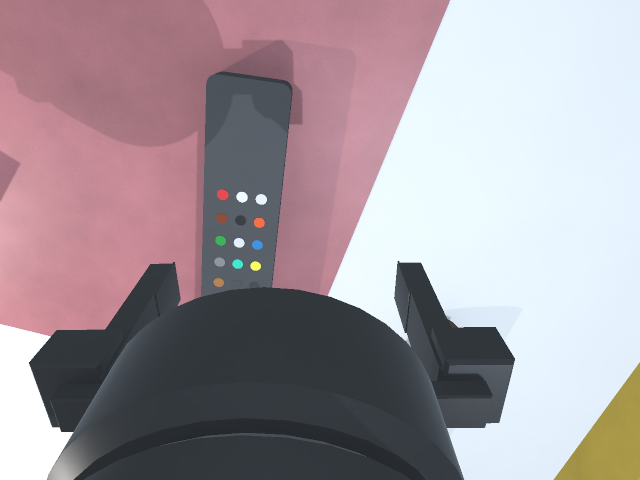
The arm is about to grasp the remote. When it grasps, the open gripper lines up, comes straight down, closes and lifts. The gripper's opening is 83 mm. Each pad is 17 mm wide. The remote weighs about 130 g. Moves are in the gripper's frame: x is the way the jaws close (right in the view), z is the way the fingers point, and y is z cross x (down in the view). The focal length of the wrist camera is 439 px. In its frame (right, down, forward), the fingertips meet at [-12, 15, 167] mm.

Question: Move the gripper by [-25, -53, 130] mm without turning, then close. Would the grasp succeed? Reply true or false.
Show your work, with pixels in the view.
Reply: Open fingertips: [183, 90] and [323, 90]
Their height above the table: 4 mm
Way in: clear.
The fingers overlap it by 15 mm from their tips.
Width at the pads: 48 mm
Once gripped, the pads press on it about 5° from head-on.
Weight: about 130 g
Center of mass: [242, 220], 83 mm horizontally from the middle of where it's gripped
The pads can hold that.
Answer: true
